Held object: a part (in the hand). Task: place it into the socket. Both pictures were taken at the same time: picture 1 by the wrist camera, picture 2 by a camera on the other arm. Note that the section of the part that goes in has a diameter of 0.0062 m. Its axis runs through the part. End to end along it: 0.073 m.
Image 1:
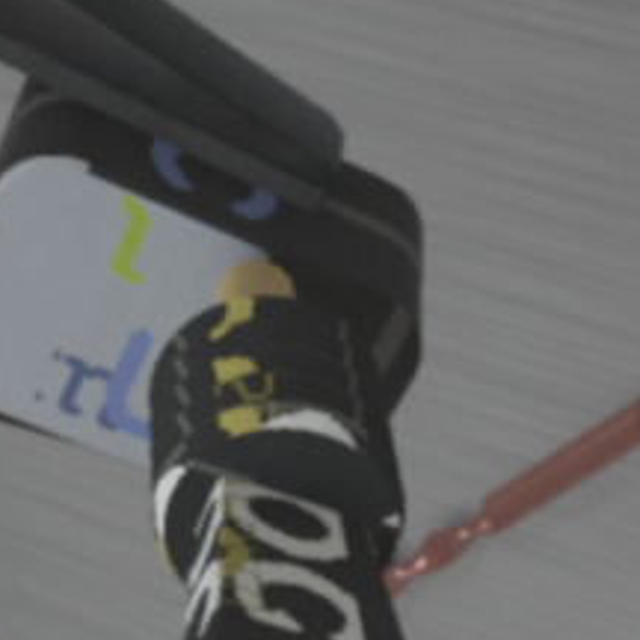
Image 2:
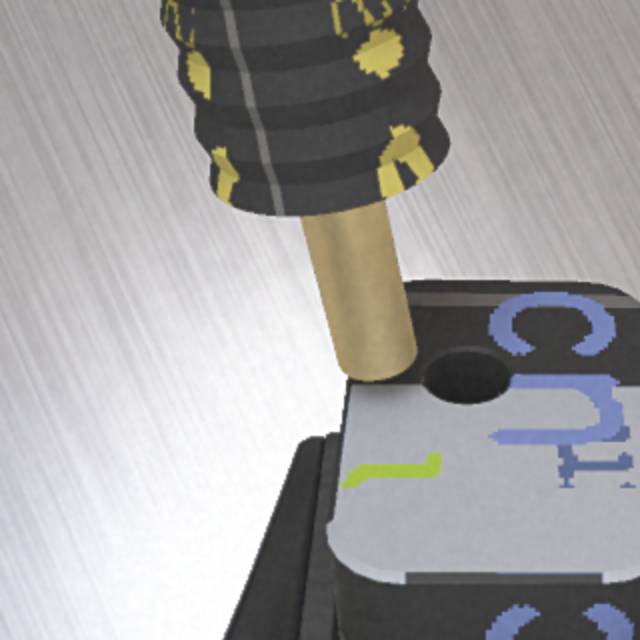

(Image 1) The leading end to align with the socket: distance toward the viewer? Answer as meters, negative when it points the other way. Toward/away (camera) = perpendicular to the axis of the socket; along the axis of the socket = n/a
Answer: -0.007

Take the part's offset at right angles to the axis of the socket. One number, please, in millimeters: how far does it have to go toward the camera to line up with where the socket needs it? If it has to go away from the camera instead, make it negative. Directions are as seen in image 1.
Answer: -7 mm

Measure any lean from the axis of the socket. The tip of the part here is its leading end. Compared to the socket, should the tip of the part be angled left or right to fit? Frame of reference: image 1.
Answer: Right.

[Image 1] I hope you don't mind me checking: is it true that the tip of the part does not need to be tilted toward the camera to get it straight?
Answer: No

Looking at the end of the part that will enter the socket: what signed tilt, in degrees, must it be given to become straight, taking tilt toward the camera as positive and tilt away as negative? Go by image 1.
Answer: 7°
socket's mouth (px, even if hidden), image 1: (242, 348)
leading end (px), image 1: (254, 294)
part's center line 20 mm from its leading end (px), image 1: (269, 422)
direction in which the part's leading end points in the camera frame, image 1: [-0.14, -0.65, 0.75]
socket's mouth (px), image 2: (467, 374)
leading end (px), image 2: (378, 359)
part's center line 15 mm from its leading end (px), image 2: (336, 184)
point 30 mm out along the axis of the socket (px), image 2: (459, 14)
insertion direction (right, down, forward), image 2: [-0.06, 0.73, 0.68]
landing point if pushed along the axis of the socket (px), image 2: (380, 386)
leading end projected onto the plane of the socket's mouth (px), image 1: (256, 276)

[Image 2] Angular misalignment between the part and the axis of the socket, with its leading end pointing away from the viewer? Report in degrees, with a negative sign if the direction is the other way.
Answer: -4

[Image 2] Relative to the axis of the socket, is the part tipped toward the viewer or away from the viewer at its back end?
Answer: away
